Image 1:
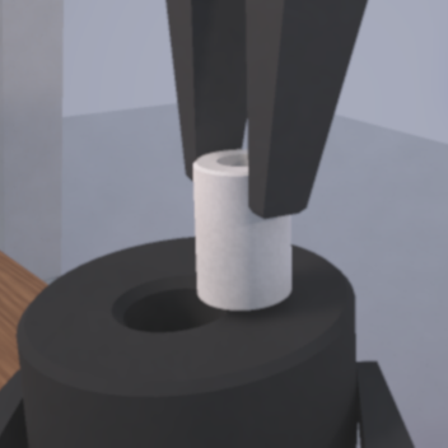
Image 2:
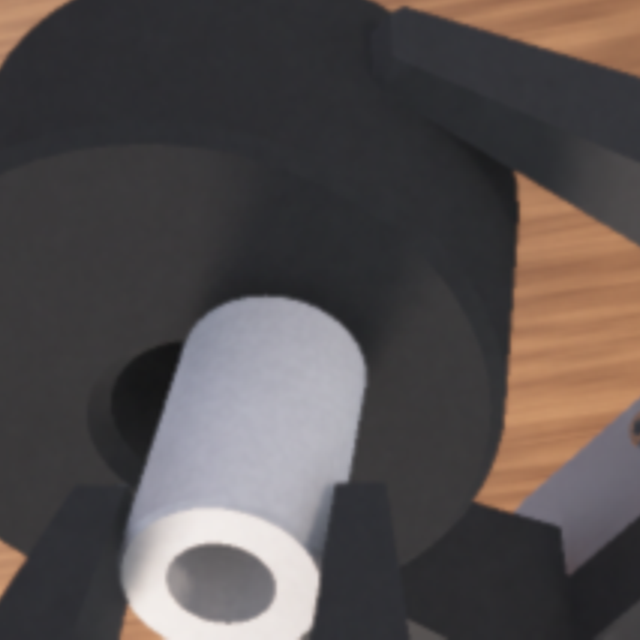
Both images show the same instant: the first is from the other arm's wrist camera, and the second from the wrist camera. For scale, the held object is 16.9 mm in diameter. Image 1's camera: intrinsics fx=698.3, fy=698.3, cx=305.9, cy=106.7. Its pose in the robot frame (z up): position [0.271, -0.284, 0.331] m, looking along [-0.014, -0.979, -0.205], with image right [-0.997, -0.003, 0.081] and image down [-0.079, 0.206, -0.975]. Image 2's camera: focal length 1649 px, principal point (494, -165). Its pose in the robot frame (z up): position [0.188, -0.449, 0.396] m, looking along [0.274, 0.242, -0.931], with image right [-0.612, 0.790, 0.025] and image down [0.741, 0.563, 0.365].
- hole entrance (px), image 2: (201, 428)
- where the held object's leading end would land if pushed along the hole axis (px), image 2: (278, 352)
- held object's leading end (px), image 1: (244, 288)
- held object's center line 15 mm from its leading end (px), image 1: (243, 208)

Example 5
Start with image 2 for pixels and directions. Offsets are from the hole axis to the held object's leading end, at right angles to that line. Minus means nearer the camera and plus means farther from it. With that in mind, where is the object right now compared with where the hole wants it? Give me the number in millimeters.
-11.7 mm
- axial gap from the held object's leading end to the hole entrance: 0.0023 m

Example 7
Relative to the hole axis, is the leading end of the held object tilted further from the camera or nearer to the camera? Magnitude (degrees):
1° further
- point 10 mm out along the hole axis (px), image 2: (177, 512)

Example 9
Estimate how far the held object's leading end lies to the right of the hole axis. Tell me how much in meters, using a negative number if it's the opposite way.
0.0051

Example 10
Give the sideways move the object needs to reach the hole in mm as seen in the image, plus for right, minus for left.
-5.1 mm
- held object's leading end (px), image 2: (274, 369)
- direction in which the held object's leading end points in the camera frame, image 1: [0.01, 0.98, 0.18]
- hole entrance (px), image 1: (175, 301)
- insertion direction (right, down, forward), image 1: [0.03, 0.98, 0.19]
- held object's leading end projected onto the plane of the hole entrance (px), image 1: (245, 300)
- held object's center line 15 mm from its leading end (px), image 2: (242, 496)
